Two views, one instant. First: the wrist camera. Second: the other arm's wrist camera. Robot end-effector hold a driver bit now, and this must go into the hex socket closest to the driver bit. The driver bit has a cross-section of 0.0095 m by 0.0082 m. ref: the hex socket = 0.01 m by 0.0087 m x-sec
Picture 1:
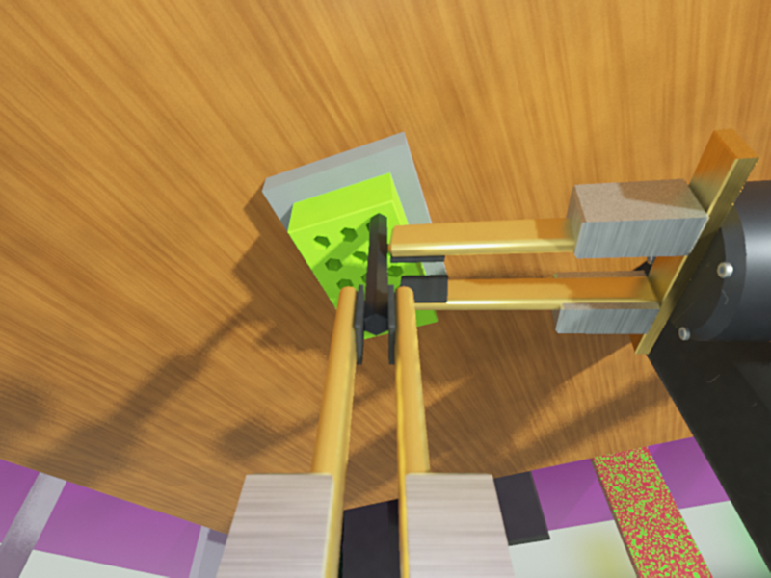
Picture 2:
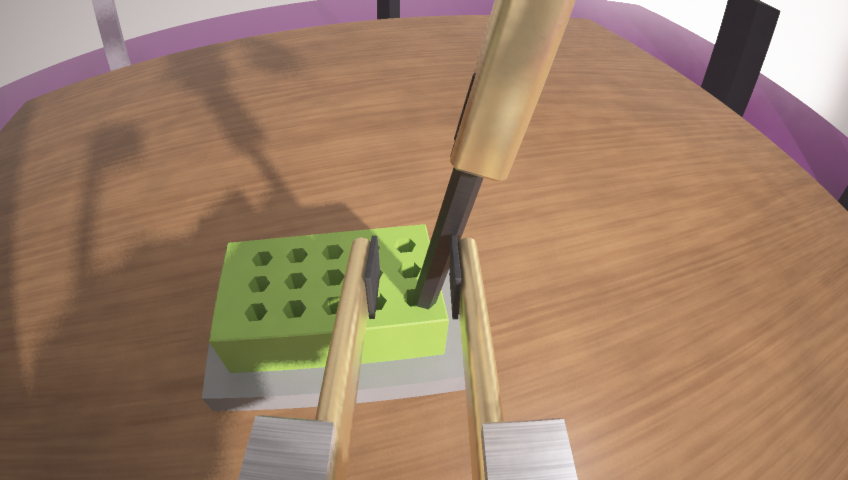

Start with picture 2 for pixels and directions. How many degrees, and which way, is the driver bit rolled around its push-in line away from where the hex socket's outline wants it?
18° clockwise.

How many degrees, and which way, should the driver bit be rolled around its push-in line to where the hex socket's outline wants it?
18° counterclockwise.

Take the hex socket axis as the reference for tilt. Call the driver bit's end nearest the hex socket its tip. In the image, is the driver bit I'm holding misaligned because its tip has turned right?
No

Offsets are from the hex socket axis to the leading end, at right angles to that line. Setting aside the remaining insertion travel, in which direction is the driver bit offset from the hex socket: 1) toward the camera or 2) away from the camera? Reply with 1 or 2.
1

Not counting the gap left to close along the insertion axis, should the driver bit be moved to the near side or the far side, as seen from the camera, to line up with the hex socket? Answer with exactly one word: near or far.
far

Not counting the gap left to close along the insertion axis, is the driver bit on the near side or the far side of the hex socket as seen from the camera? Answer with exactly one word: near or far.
near

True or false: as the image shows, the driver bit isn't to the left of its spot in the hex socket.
True

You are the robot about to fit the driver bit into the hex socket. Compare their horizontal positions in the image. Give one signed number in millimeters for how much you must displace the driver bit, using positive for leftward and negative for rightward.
+3.7 mm
